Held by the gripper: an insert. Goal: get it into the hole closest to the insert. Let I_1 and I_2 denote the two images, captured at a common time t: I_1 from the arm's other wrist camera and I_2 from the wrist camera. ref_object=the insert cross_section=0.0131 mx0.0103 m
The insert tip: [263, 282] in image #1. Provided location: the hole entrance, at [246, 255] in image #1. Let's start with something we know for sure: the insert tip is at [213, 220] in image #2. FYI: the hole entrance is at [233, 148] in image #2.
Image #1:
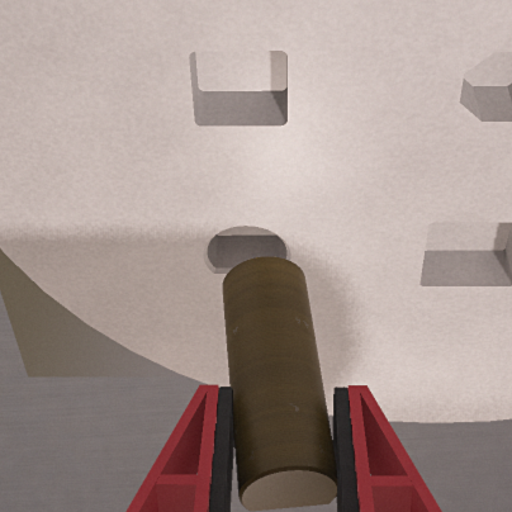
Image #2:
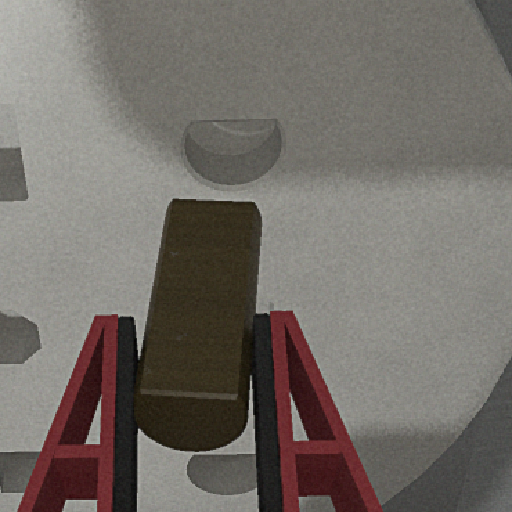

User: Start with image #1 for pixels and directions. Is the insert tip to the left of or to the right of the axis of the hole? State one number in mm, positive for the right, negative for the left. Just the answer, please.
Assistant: 3

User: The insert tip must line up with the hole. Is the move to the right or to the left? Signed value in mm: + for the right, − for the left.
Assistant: -3

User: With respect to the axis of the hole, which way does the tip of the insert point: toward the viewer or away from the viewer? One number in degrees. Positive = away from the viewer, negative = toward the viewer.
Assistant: 0

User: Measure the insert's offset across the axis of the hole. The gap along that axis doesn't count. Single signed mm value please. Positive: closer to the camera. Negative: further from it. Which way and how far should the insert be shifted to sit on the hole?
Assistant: -5

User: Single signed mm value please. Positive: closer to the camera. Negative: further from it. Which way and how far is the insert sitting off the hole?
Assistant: 5

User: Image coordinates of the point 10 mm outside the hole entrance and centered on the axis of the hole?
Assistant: [245, 303]

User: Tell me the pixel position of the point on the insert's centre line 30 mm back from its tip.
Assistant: [285, 458]

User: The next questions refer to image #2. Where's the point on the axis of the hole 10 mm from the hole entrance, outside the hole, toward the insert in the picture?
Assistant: [236, 191]

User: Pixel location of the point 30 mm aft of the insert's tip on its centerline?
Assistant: [193, 382]

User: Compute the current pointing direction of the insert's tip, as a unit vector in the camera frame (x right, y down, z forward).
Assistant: [0.12, -0.70, 0.70]

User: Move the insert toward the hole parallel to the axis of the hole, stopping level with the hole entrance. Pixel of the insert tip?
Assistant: [211, 178]

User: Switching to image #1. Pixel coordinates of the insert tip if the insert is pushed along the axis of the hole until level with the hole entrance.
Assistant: [264, 235]

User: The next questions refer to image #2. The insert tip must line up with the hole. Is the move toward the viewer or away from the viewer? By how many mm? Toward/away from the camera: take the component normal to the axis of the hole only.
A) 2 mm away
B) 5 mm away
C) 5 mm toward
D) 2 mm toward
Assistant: C

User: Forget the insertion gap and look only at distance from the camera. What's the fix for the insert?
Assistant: Move it toward the camera.
